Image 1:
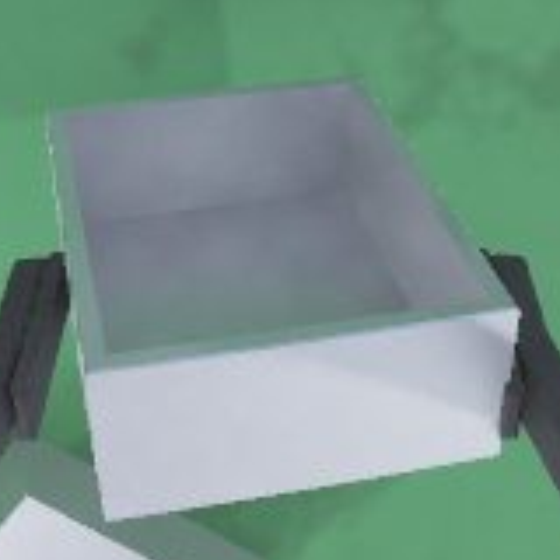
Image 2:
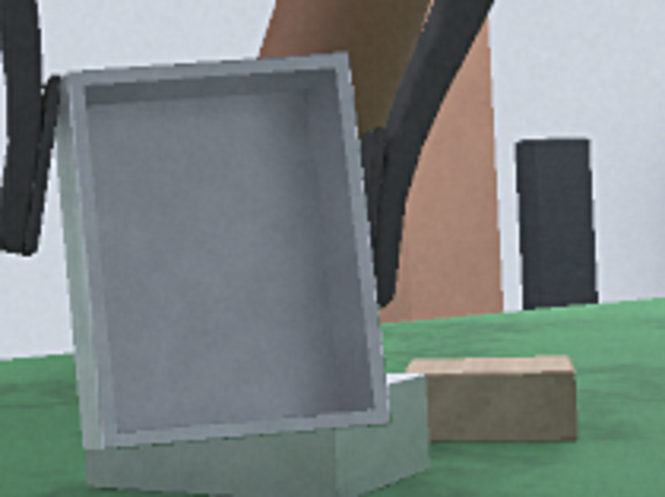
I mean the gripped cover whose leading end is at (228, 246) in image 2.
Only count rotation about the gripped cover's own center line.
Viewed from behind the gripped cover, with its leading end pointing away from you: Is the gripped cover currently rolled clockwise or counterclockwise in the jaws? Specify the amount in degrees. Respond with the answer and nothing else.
13 deg clockwise
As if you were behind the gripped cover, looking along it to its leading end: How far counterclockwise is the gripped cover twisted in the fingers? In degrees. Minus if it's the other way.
-13
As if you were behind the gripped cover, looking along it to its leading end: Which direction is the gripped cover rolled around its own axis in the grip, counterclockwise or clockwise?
Clockwise
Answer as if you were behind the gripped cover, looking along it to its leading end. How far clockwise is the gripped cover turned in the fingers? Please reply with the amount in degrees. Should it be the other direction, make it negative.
13
